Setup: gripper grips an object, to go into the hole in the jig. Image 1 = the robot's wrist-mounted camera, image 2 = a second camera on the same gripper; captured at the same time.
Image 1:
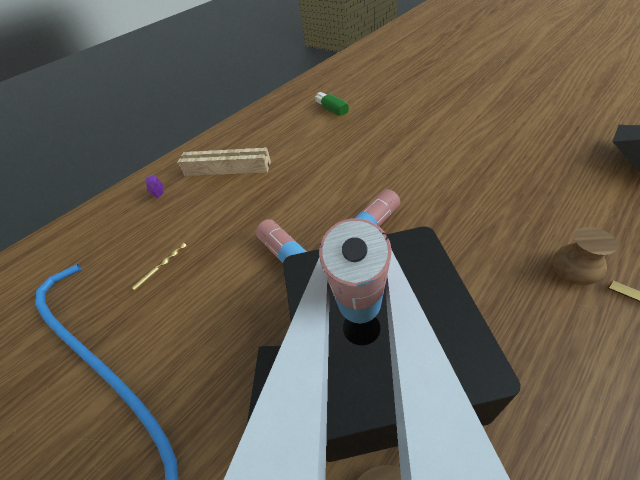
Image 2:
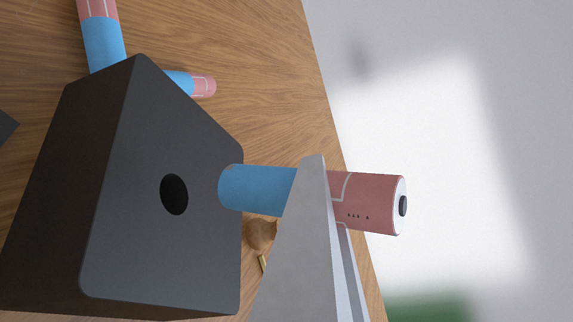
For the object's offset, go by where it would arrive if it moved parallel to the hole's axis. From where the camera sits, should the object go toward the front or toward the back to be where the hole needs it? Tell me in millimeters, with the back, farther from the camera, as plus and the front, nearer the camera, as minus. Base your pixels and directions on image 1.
+3.5 mm
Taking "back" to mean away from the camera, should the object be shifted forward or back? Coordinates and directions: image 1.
back
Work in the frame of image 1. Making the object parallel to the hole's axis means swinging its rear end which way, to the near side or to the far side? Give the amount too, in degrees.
Far side, 20°
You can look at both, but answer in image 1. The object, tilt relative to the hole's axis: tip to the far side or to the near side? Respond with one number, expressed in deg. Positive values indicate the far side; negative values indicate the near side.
20
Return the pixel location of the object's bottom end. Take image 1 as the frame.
(359,301)
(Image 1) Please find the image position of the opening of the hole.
(361,327)
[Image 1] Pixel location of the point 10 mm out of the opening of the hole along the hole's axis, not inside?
(360,317)
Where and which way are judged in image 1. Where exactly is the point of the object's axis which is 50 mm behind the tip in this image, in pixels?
(356,267)
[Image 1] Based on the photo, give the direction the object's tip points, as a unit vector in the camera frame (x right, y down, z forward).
[0.12, 0.36, 0.92]
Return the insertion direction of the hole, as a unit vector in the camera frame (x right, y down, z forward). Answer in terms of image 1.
[0.12, 0.66, 0.74]
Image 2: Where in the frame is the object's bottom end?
(233,186)
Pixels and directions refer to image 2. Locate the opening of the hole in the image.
(174,194)
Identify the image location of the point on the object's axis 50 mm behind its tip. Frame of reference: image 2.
(352,200)
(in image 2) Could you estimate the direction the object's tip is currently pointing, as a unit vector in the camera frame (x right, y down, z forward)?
[-0.85, -0.05, 0.53]
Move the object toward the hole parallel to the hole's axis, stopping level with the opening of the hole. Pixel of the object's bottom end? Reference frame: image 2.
(172,200)
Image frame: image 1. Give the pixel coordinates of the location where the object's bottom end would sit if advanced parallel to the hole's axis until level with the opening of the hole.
(361,334)
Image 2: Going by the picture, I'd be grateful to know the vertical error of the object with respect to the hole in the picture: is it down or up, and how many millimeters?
Down, 2.5 mm
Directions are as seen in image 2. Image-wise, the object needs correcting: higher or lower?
Higher
